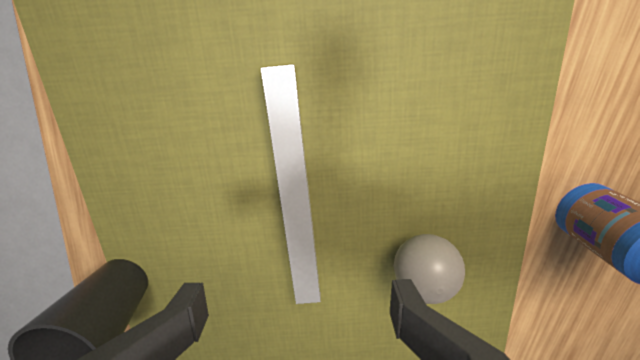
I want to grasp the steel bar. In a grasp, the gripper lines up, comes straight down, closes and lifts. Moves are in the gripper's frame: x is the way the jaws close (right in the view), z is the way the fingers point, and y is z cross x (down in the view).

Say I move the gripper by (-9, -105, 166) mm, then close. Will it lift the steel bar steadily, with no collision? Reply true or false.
false
